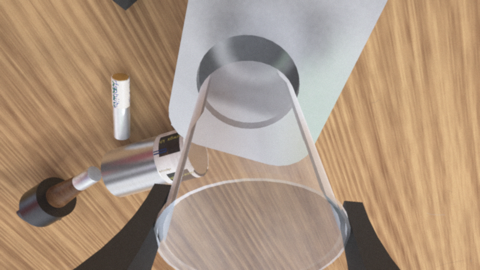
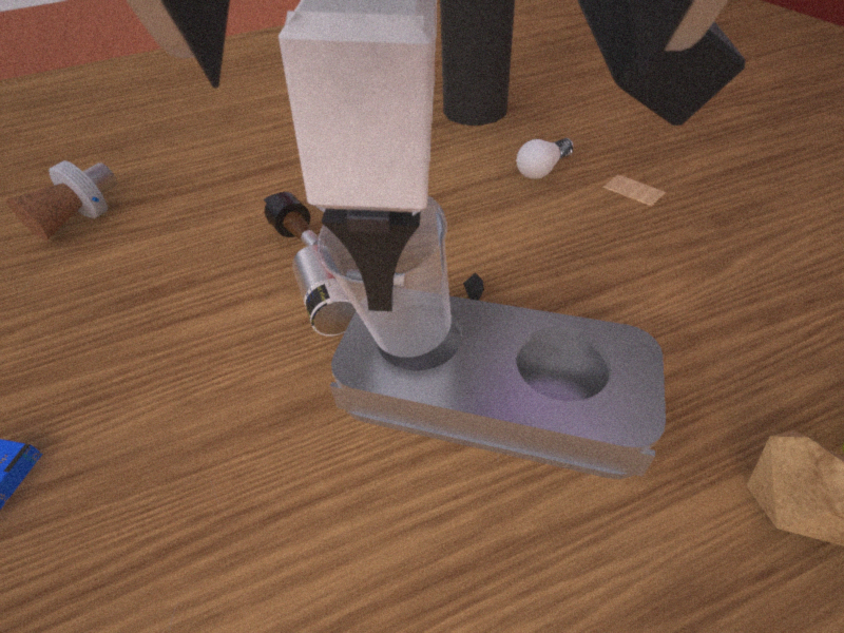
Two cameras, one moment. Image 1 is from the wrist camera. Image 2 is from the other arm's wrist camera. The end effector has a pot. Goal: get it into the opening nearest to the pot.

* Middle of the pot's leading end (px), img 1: (246, 103)
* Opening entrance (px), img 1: (247, 85)
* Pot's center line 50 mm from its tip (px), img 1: (249, 187)
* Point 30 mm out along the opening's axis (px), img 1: (241, 118)
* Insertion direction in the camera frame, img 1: [0.09, -0.56, 0.83]
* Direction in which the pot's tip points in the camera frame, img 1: [-0.02, -0.65, 0.76]
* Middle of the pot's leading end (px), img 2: (411, 323)
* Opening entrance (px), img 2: (418, 335)
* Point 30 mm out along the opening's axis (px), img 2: (415, 299)
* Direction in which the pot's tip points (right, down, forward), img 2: [0.17, 0.58, 0.79]
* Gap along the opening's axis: 0.0119 m
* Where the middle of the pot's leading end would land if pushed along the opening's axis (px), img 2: (412, 336)
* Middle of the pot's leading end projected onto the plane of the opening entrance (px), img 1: (248, 92)
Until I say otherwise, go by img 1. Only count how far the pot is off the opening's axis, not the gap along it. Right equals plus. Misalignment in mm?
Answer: 1.1 mm
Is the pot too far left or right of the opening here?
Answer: right
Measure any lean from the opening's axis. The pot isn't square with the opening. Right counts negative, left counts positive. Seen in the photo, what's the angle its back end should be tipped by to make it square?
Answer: 7°
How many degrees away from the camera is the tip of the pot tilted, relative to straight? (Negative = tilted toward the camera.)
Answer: -6°
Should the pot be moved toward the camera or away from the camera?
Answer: toward the camera
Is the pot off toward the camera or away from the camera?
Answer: away from the camera
